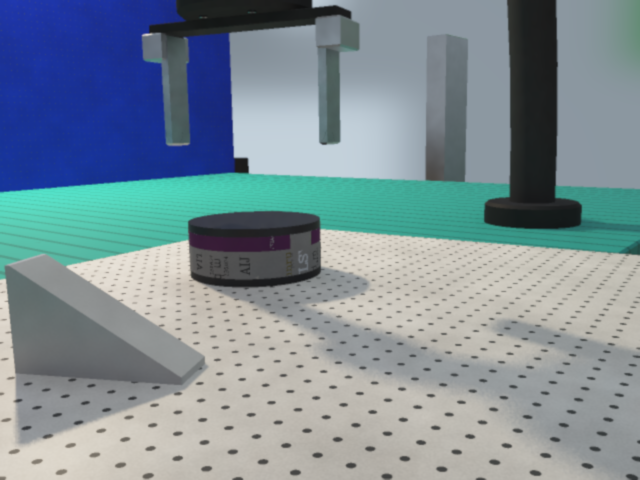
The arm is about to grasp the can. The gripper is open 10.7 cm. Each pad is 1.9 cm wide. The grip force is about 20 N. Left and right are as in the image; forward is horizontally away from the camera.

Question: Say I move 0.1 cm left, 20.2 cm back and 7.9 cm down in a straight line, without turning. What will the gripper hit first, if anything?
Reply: The wedge
